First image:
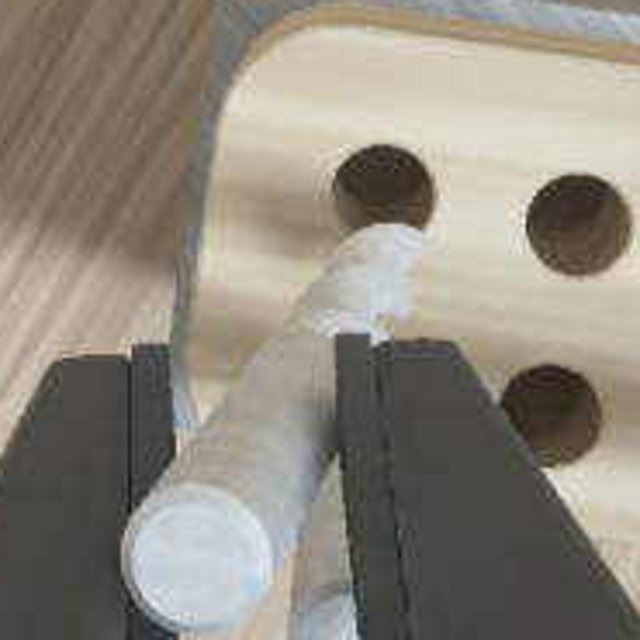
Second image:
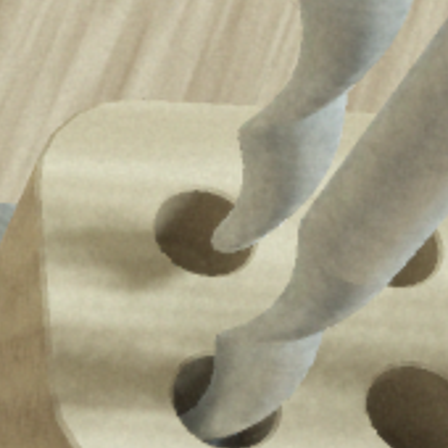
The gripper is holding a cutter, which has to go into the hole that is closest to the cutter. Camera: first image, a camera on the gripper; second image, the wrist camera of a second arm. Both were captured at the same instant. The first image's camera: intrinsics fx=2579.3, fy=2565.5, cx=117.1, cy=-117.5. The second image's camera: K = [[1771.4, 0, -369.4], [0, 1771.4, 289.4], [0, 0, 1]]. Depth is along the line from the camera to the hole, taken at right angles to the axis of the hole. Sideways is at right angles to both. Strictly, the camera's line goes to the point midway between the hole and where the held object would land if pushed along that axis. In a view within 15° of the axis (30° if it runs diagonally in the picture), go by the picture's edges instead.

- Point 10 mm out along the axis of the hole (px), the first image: (383,214)
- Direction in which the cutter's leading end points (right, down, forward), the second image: [0.08, 0.47, 0.88]
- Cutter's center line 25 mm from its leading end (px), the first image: (352,310)
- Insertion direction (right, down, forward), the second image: [-0.04, 0.47, 0.88]
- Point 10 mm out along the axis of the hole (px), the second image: (241,174)
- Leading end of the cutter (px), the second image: (247,225)
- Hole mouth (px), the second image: (204,230)
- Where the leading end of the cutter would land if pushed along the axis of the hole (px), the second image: (218,268)
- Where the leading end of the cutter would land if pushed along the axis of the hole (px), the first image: (386,241)
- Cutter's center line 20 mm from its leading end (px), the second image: (306,97)
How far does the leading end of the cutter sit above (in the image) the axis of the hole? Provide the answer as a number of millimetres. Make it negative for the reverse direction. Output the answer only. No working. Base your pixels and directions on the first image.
-4.1
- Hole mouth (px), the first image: (382,196)
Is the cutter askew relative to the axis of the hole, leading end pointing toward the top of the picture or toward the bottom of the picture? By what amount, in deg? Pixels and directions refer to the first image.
1° down
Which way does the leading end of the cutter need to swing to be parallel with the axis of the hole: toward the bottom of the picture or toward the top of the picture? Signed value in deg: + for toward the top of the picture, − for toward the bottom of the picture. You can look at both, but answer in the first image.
1
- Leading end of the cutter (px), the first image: (386,257)
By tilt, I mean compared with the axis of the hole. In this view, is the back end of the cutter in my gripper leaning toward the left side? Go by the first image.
Yes
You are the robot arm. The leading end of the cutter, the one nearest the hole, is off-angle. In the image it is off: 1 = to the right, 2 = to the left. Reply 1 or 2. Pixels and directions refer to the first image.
1
